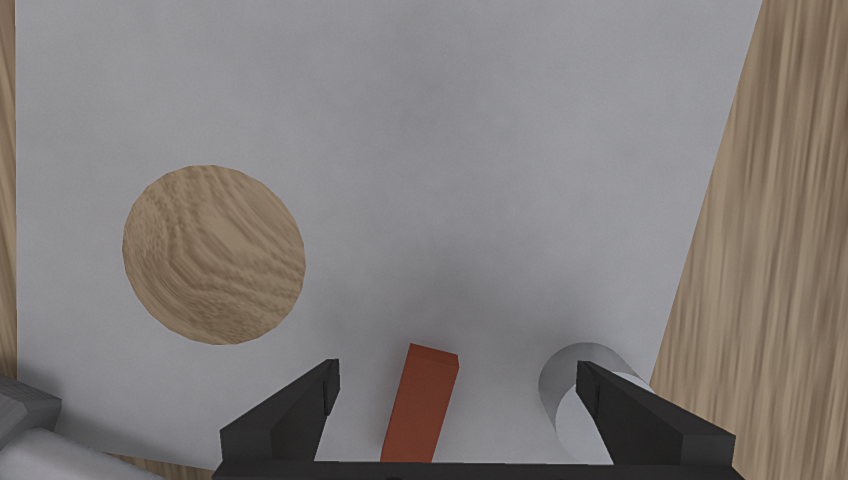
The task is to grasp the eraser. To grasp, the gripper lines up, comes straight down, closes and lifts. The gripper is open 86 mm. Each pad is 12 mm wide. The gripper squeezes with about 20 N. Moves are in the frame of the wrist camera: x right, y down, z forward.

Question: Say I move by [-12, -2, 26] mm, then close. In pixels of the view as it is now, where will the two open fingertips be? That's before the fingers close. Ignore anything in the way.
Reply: [324, 350] and [526, 351]

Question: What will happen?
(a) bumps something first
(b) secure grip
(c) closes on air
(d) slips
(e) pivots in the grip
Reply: b

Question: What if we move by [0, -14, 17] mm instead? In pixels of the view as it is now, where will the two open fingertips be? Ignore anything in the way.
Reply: [348, 325] and [560, 326]

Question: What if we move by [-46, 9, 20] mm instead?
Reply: [237, 379] and [445, 380]

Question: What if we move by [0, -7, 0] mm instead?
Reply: [341, 353] and [577, 355]

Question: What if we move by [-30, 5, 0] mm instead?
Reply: [259, 388] and [494, 390]
